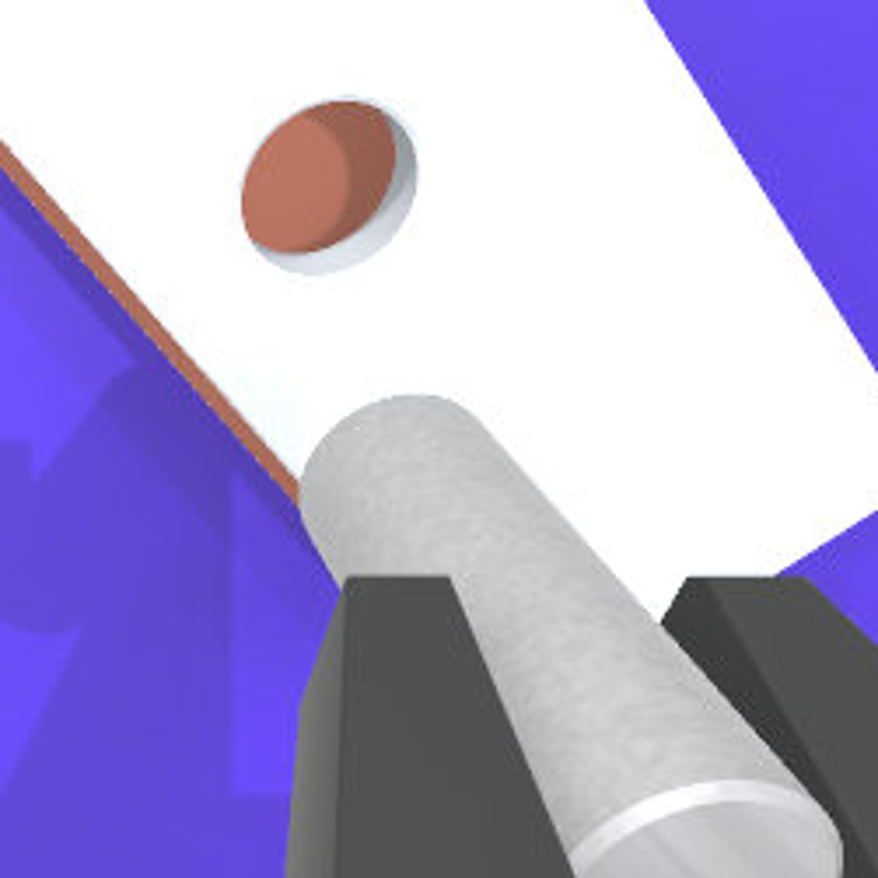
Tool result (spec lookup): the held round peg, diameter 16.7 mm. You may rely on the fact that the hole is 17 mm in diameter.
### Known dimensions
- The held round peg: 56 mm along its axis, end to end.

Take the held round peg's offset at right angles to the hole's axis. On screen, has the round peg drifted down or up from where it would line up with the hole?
Down

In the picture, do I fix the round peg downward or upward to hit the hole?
Fix it upward in the picture.
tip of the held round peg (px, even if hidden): (393, 479)
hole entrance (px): (331, 193)
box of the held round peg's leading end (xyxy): [305, 399, 481, 555]
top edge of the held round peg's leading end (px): (410, 398)
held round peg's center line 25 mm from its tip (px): (499, 627)
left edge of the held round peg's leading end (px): (306, 479)
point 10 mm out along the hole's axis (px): (361, 224)
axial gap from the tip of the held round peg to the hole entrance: 29.1 mm
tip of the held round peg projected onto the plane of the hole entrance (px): (304, 355)
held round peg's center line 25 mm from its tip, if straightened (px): (499, 627)
